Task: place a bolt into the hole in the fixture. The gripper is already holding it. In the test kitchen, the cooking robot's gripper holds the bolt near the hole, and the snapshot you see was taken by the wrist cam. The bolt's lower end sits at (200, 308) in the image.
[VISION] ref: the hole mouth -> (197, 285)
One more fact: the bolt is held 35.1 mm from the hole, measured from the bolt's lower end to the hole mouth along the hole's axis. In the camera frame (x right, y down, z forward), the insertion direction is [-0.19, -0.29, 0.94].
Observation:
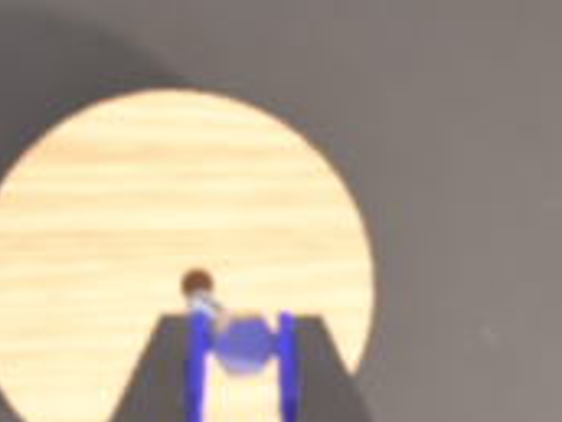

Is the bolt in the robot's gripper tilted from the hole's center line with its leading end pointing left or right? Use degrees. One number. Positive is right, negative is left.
-9
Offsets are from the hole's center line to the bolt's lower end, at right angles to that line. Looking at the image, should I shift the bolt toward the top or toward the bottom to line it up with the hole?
Shift it toward the bottom of the image.
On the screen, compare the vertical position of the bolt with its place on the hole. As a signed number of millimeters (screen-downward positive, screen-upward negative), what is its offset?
-3 mm
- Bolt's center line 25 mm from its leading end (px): (239, 341)
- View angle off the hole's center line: 12°
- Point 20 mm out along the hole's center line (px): (206, 306)
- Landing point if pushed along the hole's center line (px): (185, 271)
